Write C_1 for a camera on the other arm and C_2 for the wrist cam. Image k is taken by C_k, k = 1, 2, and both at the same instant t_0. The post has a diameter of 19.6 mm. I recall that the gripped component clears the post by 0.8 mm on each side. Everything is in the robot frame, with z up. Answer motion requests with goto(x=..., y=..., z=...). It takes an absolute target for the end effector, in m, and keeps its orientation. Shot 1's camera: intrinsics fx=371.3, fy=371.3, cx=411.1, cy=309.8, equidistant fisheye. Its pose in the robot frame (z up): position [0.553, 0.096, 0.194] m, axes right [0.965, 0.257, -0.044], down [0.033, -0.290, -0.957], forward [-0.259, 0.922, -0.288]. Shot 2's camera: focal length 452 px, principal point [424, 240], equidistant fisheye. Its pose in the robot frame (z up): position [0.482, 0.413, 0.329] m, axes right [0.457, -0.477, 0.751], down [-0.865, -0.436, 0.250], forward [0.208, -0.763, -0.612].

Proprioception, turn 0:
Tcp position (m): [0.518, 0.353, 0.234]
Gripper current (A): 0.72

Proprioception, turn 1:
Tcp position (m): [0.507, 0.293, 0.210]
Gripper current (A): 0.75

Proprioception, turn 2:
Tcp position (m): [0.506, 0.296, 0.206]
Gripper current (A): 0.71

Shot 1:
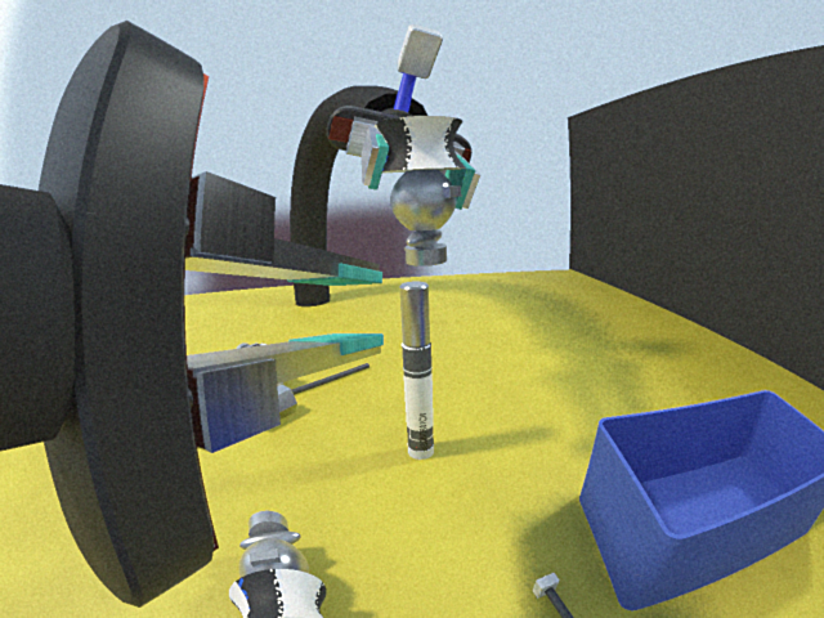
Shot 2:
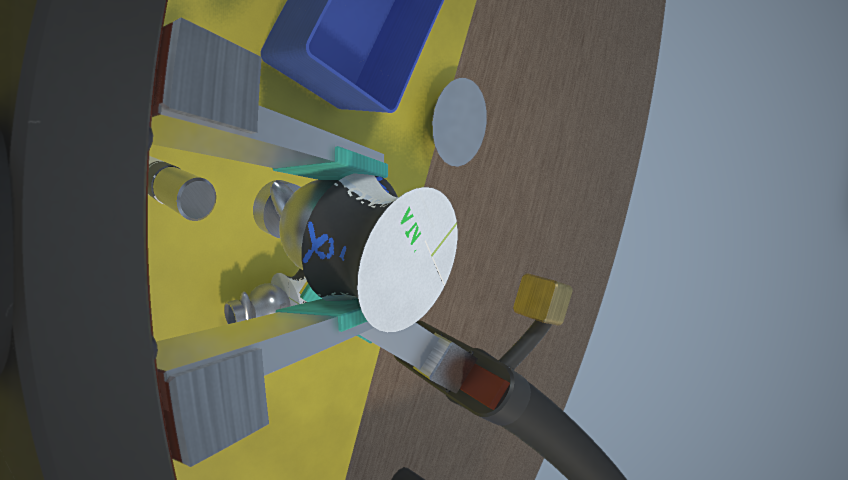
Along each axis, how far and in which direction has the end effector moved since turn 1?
[-0.001, 0.003, -0.004]
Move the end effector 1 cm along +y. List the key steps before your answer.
Now at [0.506, 0.296, 0.206]
Move by [0.000, 0.010, 0.000]
x: 0.506 + 0.000 = 0.506
y: 0.296 + 0.010 = 0.306
z: 0.206 + 0.000 = 0.206
Final answer: goto(x=0.506, y=0.306, z=0.206)
